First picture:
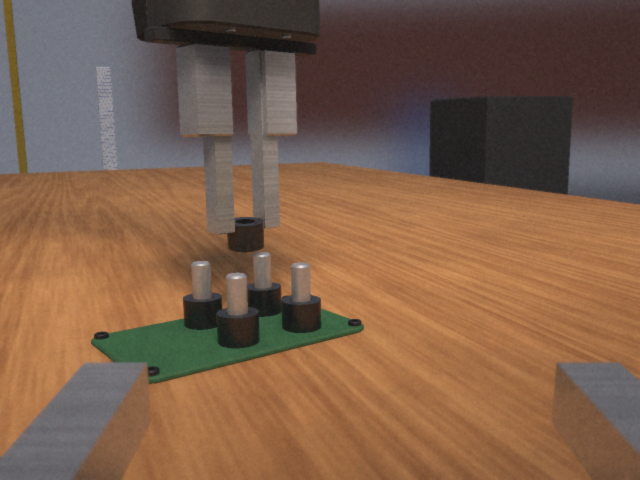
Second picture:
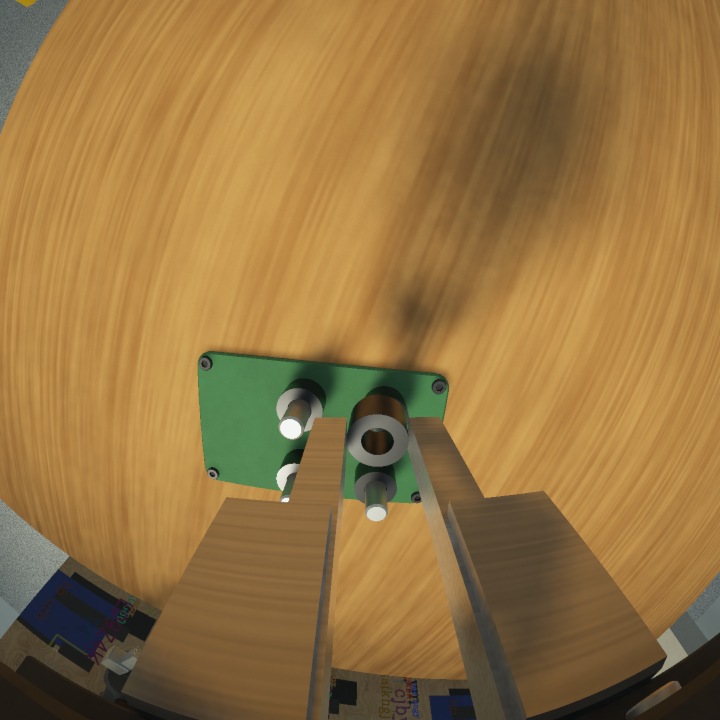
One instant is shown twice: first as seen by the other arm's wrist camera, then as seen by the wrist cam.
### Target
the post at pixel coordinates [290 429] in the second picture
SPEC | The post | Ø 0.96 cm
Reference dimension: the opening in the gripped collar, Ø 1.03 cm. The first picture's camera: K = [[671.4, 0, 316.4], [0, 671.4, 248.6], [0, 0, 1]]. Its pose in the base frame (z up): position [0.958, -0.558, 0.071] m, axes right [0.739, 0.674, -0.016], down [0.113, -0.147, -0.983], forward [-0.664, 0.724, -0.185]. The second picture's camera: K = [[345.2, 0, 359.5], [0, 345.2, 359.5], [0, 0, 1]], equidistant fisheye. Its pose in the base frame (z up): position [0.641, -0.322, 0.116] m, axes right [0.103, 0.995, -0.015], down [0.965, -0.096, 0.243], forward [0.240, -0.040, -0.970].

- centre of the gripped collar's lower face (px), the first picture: (245, 247)
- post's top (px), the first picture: (200, 262)
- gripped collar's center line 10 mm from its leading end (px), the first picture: (245, 229)
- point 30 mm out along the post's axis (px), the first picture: (197, 202)
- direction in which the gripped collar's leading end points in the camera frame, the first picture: [0.00, 0.96, 0.29]
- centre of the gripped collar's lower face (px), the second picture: (378, 419)
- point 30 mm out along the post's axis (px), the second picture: (270, 472)
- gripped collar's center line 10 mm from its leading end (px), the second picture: (377, 434)
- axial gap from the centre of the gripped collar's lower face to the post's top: 3 mm
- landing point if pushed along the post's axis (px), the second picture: (378, 416)
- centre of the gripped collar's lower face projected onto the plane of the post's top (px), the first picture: (246, 252)

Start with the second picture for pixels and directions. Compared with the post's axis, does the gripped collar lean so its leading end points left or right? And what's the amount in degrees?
2° right

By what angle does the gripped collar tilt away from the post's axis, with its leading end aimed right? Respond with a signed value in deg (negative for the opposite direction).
2

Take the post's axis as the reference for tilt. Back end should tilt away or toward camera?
toward

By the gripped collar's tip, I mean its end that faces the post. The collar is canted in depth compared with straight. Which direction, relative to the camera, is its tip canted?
Toward the camera

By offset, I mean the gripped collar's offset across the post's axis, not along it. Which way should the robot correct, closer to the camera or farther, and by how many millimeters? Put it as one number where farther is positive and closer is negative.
+12 mm

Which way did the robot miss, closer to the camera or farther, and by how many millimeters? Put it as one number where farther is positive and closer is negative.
-12 mm

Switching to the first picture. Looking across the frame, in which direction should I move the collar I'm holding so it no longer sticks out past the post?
To the left.

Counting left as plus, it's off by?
-24 mm

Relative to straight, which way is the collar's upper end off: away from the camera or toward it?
Its upper end is off toward the camera.

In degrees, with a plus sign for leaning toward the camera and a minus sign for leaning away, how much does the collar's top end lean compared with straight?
+6°
